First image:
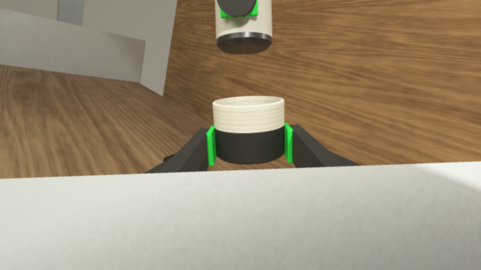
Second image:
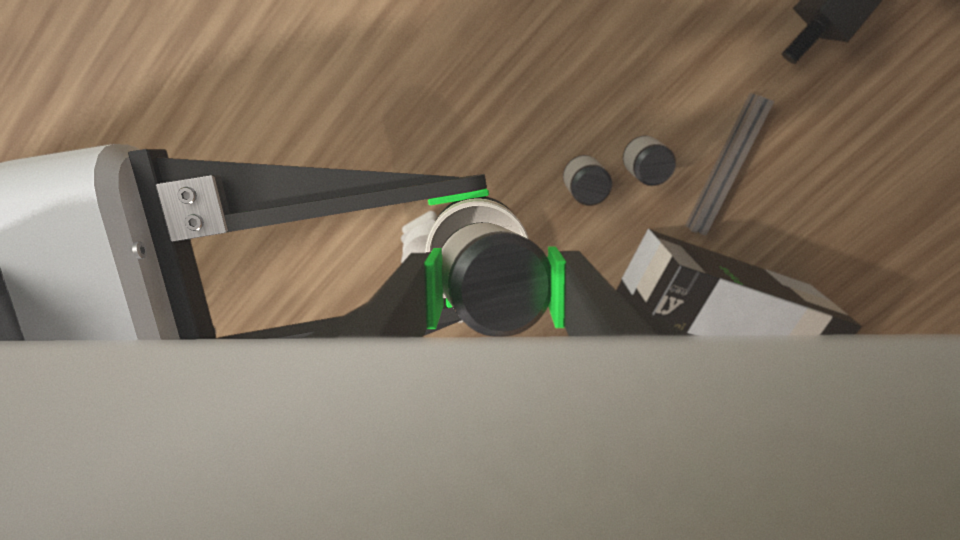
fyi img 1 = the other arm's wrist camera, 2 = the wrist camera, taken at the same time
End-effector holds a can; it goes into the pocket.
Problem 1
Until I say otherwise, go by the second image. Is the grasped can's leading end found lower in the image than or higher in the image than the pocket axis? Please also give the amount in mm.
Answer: Higher, 0.7 mm
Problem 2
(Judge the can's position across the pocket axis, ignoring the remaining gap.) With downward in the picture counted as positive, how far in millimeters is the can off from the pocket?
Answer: -0.7 mm
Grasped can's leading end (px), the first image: (244, 49)
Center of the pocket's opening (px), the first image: (248, 100)
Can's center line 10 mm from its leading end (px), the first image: (243, 25)
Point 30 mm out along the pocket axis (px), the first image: (245, 26)
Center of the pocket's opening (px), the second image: (478, 254)
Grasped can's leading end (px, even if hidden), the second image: (479, 266)
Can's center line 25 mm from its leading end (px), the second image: (504, 286)
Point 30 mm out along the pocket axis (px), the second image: (480, 276)
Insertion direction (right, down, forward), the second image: [-0.02, -0.20, 0.98]
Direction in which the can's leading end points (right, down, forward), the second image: [-0.21, -0.18, 0.96]
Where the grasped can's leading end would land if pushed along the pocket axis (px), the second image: (478, 252)
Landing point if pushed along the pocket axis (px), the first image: (246, 100)
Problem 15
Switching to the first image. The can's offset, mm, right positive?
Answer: -0.7 mm
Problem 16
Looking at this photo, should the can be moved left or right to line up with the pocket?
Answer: It should be moved right.
